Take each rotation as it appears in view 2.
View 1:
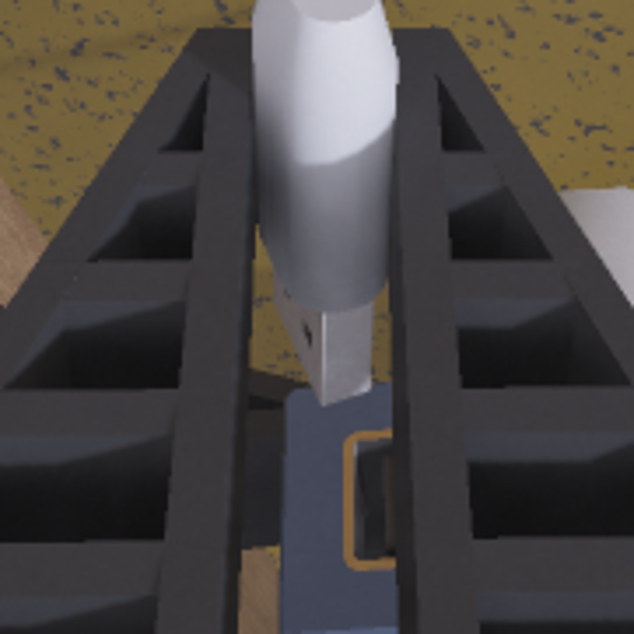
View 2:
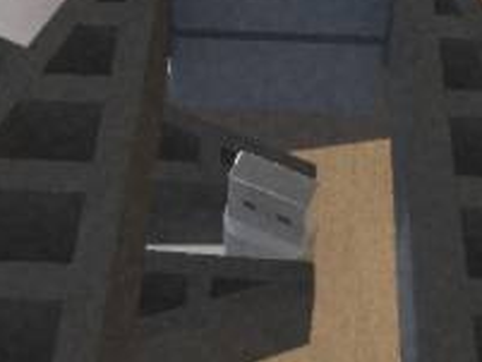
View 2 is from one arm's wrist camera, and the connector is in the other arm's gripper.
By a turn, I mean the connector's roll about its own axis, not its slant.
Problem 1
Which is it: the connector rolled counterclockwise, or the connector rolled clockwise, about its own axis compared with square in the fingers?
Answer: clockwise
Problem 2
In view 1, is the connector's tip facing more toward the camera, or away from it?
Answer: away
